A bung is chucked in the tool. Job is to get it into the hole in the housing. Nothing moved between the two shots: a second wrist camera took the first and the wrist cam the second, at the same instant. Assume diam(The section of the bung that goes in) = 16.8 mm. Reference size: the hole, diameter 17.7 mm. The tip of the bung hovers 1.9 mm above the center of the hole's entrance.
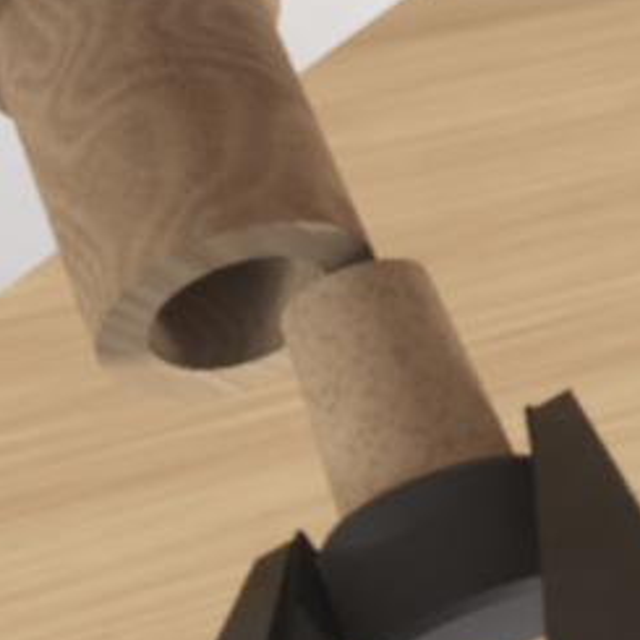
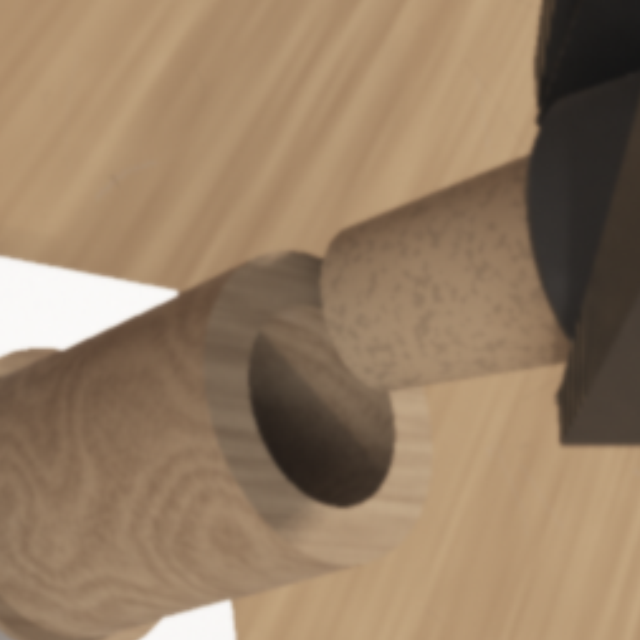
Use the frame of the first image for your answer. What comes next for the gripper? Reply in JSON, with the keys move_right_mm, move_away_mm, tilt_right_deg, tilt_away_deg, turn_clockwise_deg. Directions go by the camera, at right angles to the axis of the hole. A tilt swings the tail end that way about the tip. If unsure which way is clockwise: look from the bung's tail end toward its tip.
{"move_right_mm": -10.3, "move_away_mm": -1.6, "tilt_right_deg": 1, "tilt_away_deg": -7, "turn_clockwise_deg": 0}
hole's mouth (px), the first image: [241, 315]
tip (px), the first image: [354, 299]
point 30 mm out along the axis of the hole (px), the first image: [351, 595]
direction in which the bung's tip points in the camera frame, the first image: [-0.36, -0.90, 0.25]
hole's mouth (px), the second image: [324, 405]
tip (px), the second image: [372, 308]
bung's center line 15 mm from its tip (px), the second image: [523, 266]
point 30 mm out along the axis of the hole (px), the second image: [625, 293]
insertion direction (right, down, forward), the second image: [-0.66, 0.23, 0.71]
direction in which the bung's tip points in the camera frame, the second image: [-0.74, 0.16, 0.65]
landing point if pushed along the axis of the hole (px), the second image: [356, 315]
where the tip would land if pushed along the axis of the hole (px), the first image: [347, 283]
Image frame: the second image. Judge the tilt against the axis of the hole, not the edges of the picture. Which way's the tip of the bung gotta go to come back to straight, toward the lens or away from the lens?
Away
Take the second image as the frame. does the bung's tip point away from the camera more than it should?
no
